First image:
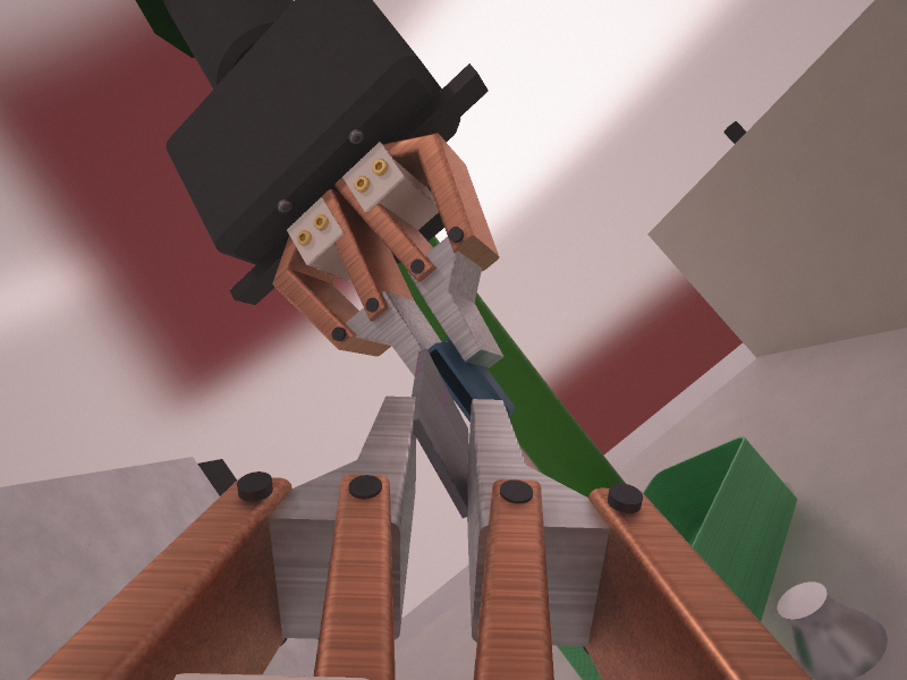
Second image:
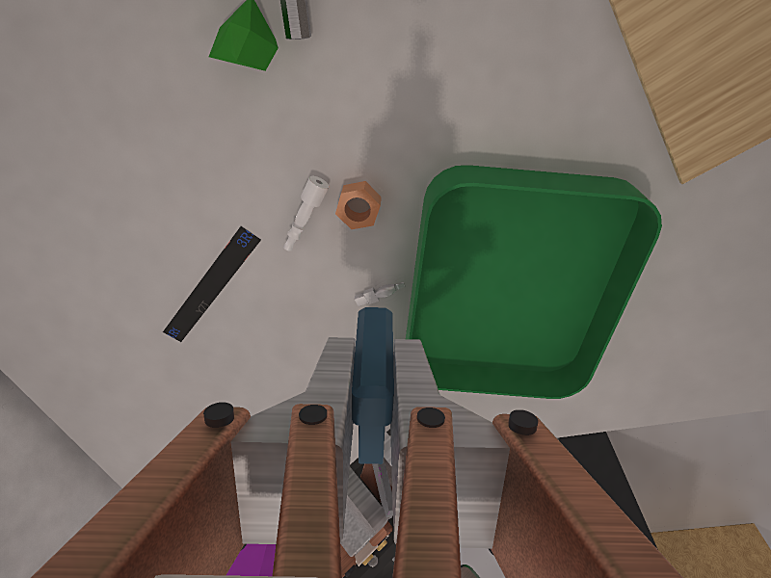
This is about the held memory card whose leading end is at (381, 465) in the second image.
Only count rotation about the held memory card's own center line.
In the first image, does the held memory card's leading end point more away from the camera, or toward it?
Away

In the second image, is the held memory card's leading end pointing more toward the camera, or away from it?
Toward

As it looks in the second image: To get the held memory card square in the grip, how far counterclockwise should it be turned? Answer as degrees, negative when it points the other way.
27

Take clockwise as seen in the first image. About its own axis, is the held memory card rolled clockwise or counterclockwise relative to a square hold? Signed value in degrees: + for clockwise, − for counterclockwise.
-27

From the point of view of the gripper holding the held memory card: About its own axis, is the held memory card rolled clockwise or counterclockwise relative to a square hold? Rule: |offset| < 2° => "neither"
Counterclockwise
